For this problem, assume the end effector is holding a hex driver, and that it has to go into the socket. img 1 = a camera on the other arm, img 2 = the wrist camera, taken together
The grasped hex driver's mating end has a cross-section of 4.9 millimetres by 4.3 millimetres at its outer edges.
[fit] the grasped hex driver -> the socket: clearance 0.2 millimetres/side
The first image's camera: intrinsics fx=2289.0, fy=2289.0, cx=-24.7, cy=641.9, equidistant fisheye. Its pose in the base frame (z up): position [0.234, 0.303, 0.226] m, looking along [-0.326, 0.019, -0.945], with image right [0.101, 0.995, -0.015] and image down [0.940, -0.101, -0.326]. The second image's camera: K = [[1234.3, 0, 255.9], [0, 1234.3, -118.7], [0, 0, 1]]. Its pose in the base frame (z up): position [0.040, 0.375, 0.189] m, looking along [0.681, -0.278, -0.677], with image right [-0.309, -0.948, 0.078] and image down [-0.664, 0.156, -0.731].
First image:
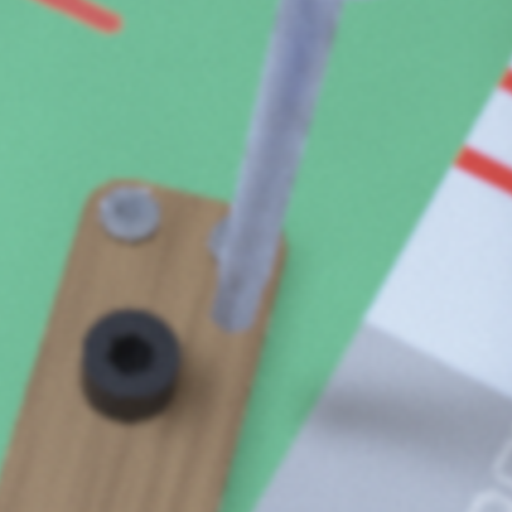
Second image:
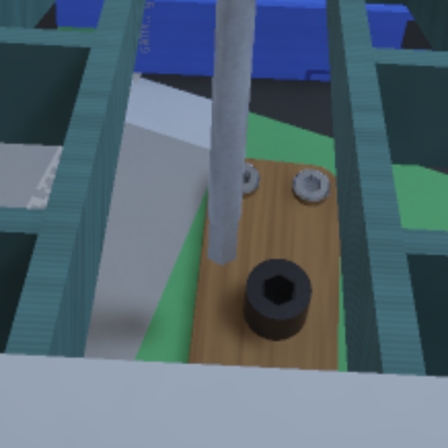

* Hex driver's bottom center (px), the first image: (232, 313)
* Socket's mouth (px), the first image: (131, 352)
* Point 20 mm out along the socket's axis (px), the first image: (140, 261)
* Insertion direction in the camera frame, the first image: [0.02, 0.33, 0.95]
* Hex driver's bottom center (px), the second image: (222, 252)
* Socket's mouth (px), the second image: (279, 288)
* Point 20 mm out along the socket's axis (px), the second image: (291, 219)
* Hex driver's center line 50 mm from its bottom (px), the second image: (234, 25)
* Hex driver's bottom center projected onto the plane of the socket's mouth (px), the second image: (217, 290)
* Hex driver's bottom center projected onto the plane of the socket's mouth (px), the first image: (223, 363)
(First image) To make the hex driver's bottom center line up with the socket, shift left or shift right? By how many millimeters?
Left, 9.8 mm
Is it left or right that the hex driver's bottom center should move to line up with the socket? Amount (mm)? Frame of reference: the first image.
Left, 9.8 mm
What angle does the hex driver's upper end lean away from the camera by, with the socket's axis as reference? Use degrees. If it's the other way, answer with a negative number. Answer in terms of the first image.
-3
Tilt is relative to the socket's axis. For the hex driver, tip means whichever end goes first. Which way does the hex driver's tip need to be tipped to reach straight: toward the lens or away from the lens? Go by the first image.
Toward the lens, by 3°.
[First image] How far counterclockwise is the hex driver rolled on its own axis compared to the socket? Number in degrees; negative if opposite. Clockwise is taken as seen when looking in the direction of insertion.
+2
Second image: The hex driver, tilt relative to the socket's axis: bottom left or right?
Right
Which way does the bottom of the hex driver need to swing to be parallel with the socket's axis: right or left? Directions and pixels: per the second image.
Left
